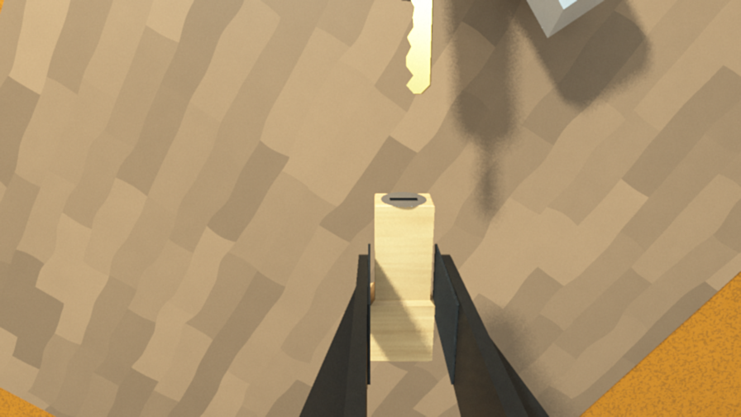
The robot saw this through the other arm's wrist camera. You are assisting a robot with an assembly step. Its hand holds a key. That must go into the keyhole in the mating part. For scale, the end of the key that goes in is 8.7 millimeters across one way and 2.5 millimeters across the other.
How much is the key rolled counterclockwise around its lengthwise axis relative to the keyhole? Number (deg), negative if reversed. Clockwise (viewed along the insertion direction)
-18.8
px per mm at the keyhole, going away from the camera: 1.0
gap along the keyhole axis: 29.6 mm
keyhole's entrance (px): (403, 199)
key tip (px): (418, 93)

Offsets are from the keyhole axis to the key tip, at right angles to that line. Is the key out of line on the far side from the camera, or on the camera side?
On the far side from the camera, 31.3 mm.

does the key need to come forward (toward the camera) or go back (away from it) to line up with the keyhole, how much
forward, 31.3 mm

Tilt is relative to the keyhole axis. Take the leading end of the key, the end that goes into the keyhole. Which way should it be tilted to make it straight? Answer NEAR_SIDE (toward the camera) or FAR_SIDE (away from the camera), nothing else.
FAR_SIDE

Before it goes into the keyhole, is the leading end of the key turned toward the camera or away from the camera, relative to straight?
toward
